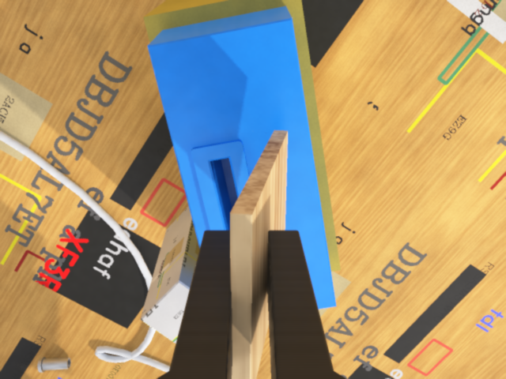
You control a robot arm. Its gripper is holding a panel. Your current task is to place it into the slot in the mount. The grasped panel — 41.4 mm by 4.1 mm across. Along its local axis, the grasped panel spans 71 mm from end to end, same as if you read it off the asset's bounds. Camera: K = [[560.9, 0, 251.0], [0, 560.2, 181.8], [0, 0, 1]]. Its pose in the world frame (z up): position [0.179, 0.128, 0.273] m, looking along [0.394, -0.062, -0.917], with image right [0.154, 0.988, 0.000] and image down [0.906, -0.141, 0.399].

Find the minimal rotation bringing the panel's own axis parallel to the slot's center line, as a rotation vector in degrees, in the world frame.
[-8, 7, 0]
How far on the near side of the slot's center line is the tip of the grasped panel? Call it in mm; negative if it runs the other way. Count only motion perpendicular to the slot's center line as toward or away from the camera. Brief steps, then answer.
Tip at x=279, y=195, slot at x=232, y=219
Gap along the axis ≈ 8.8 mm
Pushed straight in, it lands at x=278, y=183
Its miss has a component of 34.9 px to the near side
Scale that way ≈ 2.72 px/mm
Offset = 34.9 / 2.72 = 12.8 mm
Answer: 12.8
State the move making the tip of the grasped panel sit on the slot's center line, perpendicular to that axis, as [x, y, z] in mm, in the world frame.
[10.6, -16.9, 0.0]
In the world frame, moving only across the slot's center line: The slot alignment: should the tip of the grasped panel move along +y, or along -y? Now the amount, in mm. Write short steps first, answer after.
Move right ≈ -15.3 mm, along [0.14, 0.99, 0.00]
Move to the far side ≈ 12.8 mm, along [0.99, -0.14, 0.00]
y: -15.3 × 0.99 + 12.8 × -0.14 = -16.9 mm
Answer: -y, 16.9 mm
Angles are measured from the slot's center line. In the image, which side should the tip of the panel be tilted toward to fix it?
Left
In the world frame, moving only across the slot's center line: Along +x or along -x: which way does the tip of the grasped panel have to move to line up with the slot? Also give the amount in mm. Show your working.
Move right ≈ -15.3 mm, along [0.14, 0.99, 0.00]
Move to the far side ≈ 12.8 mm, along [0.99, -0.14, 0.00]
x: -15.3 × 0.14 + 12.8 × 0.99 = 10.5 mm
Answer: +x, 10.5 mm
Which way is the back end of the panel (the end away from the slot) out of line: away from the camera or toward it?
Toward it
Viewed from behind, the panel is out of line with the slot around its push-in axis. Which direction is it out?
Clockwise
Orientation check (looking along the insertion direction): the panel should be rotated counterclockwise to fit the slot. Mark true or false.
True
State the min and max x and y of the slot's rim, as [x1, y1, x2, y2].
[209, 158, 253, 274]
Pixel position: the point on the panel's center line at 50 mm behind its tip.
x=256, y=266
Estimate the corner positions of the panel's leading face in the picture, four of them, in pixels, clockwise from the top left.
x=274, y=129, x=288, y=130, x=284, y=255, x=271, y=254
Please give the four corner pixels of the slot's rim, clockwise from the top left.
x=209, y=161, x=228, y=158, x=253, y=272, x=236, y=274
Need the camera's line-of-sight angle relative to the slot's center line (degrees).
27°
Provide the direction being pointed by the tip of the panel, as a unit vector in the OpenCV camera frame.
[0.15, -0.30, 0.94]
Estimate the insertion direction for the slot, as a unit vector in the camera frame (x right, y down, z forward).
[0.00, -0.40, 0.92]
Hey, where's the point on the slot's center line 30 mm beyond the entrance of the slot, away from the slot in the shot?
x=229, y=267
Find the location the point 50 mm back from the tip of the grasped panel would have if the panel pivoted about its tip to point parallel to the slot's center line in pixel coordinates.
x=289, y=286
